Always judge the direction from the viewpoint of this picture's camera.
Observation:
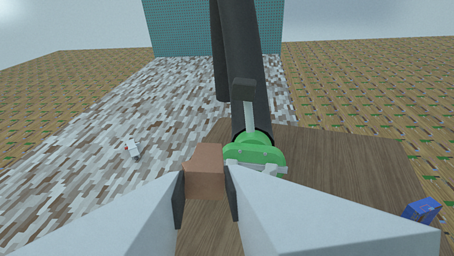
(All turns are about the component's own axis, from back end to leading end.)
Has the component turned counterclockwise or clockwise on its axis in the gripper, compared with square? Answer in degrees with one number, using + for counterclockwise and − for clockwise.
-8.3
